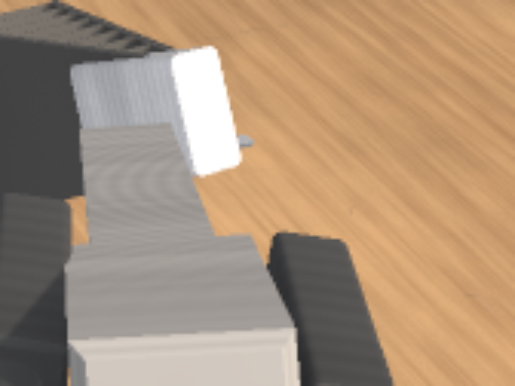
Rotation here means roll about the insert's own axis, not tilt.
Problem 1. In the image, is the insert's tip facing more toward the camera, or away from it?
away
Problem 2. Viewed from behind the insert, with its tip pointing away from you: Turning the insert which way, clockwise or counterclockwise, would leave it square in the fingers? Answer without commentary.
clockwise
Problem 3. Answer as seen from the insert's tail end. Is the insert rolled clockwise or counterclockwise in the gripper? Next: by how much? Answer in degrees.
counterclockwise, 11.9°
